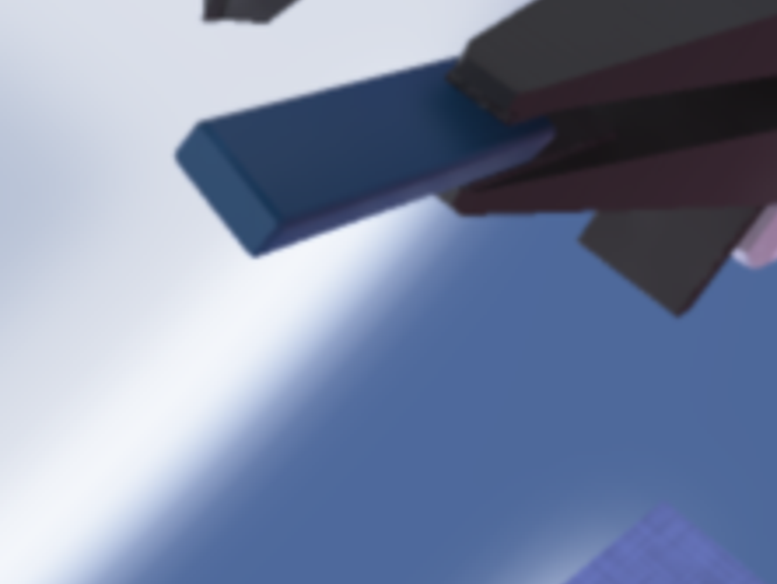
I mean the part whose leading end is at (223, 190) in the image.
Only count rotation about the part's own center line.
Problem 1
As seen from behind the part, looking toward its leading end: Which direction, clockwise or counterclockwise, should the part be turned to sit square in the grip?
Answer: Clockwise

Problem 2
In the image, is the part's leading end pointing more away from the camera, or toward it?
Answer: Toward

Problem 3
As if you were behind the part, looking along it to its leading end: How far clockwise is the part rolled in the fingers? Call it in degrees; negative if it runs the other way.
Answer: -12
